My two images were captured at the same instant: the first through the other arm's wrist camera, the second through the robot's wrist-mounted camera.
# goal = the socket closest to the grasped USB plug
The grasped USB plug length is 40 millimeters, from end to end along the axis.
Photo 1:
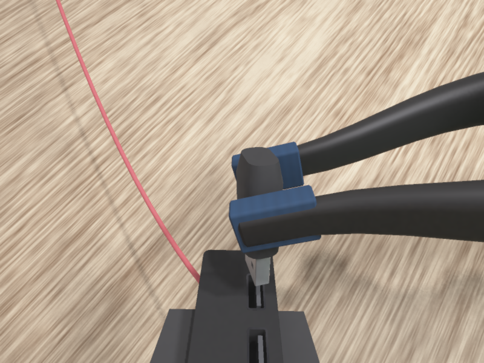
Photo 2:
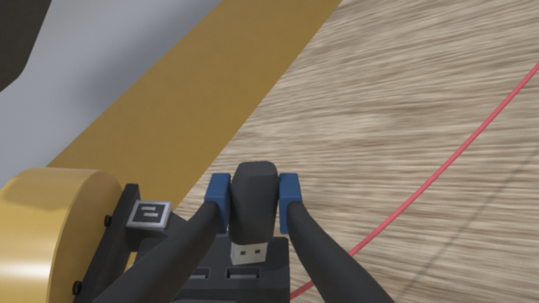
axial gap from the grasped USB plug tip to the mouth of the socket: 7 mm
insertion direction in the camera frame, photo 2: [0.02, 0.83, 0.56]
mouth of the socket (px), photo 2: (243, 273)
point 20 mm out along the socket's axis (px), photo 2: (239, 234)
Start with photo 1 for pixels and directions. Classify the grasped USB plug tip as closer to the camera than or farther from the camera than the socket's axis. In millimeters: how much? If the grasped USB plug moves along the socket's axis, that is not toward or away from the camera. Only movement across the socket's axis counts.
farther, 2 mm
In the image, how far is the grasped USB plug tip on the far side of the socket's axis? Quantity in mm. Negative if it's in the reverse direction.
2
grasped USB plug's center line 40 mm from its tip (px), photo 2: (257, 168)
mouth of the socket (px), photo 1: (255, 290)
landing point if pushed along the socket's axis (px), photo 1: (255, 285)
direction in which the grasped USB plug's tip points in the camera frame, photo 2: [-0.10, 0.84, 0.53]
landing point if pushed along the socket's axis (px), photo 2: (248, 272)
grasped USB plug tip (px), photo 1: (256, 271)
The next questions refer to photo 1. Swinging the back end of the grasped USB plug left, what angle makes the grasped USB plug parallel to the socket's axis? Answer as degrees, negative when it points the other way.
-2
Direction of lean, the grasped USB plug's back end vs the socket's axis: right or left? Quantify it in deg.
left, 2°
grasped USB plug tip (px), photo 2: (247, 259)
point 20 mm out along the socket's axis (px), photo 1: (259, 249)
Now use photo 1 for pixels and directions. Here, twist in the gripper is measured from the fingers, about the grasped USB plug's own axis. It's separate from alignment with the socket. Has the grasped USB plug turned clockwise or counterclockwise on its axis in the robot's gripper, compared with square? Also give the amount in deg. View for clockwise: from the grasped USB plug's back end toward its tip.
counterclockwise, 14°
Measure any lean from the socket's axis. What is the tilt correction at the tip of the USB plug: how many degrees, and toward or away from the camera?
7° away from the camera
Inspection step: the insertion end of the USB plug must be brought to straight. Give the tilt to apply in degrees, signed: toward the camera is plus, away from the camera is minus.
-7°
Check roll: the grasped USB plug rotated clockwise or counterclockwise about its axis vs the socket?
counterclockwise
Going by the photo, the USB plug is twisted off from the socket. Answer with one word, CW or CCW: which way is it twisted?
CCW
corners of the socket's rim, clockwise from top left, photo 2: (227, 268), (259, 267), (259, 278), (226, 278)
